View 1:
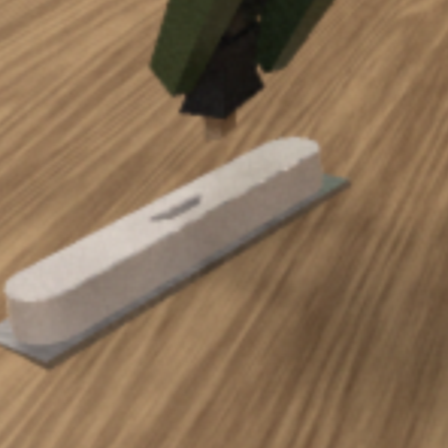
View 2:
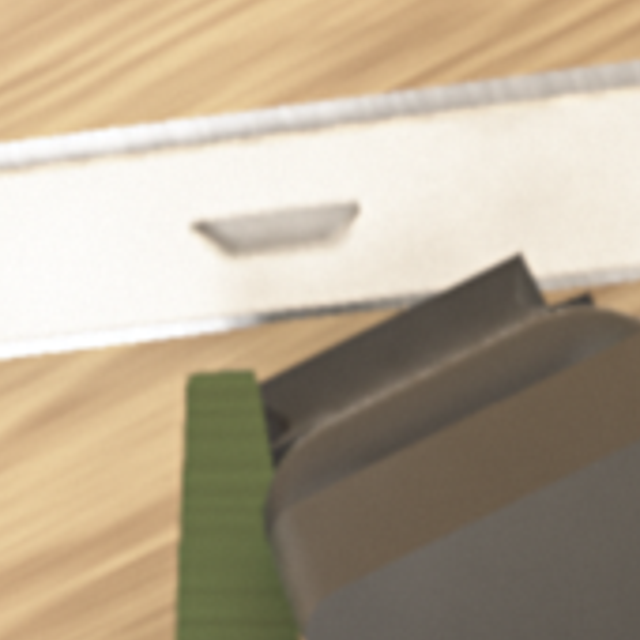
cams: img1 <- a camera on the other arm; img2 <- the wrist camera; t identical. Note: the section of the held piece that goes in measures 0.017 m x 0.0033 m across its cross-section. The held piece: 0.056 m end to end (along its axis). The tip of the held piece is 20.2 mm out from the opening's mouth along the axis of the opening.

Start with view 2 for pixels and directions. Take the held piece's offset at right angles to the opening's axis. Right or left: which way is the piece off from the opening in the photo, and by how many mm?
Right, 8.8 mm
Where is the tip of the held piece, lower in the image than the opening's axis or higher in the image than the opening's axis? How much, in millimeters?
10.1 mm lower
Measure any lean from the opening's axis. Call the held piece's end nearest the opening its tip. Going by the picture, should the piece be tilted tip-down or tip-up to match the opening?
tip-down
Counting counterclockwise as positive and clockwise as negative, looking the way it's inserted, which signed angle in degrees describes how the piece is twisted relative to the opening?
19.0°
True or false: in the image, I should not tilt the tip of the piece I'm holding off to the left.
True
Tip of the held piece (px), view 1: [222, 132]
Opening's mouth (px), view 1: [180, 208]
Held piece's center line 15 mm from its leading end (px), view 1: [223, 74]
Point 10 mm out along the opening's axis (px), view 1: [176, 172]
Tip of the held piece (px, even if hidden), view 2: [385, 360]
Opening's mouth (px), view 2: [280, 232]
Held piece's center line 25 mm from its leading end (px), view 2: [453, 438]
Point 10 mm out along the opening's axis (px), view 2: [285, 241]
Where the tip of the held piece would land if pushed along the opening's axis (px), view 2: [363, 327]
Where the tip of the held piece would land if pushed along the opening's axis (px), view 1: [231, 205]
